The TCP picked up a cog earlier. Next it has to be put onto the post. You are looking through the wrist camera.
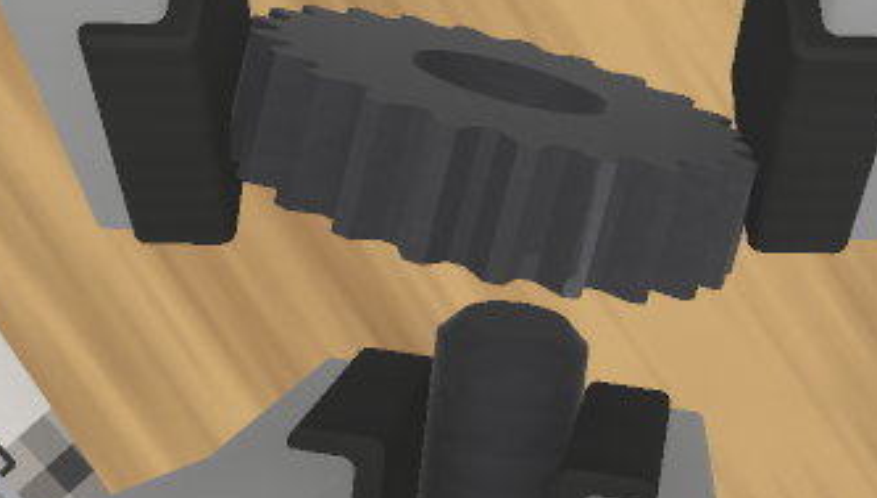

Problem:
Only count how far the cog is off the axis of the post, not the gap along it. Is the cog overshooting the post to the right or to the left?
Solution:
left
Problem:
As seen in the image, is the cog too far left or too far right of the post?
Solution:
Too far left
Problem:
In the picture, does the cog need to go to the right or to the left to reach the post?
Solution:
It needs to go to the right.
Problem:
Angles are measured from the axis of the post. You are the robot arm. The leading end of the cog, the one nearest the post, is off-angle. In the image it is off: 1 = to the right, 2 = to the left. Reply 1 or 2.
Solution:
2
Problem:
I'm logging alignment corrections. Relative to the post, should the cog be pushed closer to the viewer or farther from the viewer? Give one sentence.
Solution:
It should be pushed farther from the viewer.
